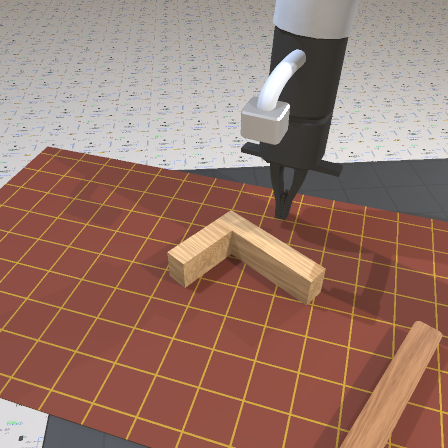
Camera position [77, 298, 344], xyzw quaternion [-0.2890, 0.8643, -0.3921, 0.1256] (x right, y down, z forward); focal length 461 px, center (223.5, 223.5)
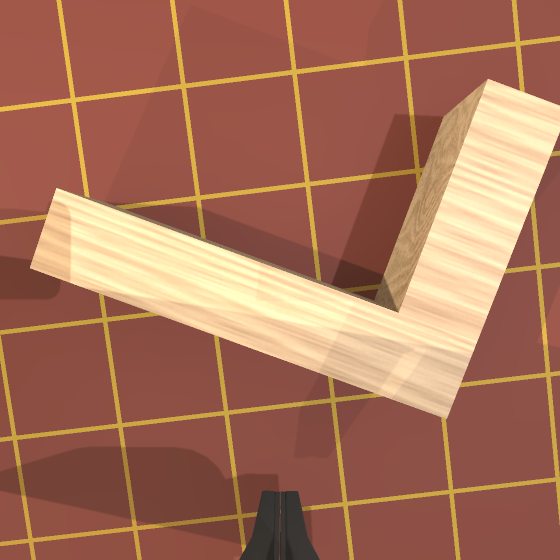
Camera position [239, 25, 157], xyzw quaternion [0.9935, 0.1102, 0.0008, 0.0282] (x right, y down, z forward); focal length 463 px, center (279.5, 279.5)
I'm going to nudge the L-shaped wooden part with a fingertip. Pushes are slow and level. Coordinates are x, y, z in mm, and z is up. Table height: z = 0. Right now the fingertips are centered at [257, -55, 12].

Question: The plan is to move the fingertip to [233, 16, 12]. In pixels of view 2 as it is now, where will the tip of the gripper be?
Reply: [254, 278]

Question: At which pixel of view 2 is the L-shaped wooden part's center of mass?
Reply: [327, 270]

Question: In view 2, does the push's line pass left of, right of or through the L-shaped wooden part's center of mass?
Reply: Left of it

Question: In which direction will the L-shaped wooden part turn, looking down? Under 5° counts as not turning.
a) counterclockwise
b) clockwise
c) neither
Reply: b

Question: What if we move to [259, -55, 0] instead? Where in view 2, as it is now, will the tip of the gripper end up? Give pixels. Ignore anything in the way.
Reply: [285, 492]

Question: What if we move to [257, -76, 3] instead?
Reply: [267, 552]
